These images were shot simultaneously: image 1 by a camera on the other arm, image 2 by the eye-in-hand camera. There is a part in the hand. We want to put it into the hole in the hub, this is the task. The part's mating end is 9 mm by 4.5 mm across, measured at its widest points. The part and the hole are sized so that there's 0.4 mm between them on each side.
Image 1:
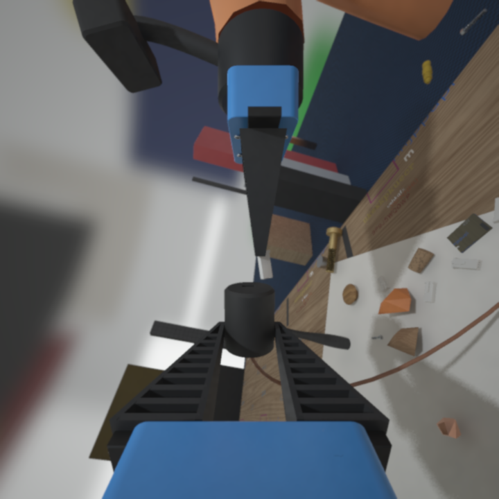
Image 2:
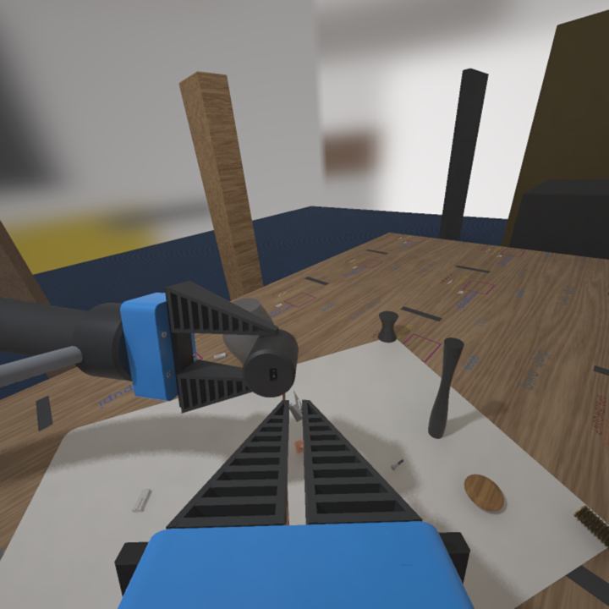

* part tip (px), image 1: [266, 278]
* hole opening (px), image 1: [248, 286]
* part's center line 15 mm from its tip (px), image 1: [264, 259]
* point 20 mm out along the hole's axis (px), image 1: [248, 259]
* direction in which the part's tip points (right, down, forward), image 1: [0.15, 0.99, -0.05]
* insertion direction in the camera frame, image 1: [0.00, 1.00, 0.10]
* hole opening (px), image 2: [273, 374]
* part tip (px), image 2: [293, 396]
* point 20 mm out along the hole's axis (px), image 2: [268, 391]
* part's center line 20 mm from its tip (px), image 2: [296, 411]
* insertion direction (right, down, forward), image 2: [0.03, -0.25, 0.97]
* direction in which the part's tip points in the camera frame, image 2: [-0.11, -0.11, 0.99]
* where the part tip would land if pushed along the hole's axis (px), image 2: [294, 394]
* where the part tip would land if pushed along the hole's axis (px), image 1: [266, 281]
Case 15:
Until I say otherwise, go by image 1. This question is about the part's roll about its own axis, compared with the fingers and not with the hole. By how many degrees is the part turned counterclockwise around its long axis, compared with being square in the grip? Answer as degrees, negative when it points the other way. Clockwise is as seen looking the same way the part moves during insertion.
28
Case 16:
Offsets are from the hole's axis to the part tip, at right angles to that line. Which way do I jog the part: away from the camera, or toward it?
toward
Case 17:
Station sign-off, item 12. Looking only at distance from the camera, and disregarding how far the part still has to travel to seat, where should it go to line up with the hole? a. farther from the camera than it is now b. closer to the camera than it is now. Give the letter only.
b
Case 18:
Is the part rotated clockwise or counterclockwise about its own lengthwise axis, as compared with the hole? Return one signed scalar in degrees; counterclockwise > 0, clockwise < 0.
28
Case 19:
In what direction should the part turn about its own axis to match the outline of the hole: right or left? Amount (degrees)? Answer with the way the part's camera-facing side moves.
left, 28 degrees
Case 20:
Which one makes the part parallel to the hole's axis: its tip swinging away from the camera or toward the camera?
away
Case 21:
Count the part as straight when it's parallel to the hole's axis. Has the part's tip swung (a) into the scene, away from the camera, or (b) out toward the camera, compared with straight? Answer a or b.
b
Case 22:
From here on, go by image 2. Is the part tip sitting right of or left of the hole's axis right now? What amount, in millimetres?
right, 16.1 mm
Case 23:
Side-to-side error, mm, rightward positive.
16.1 mm
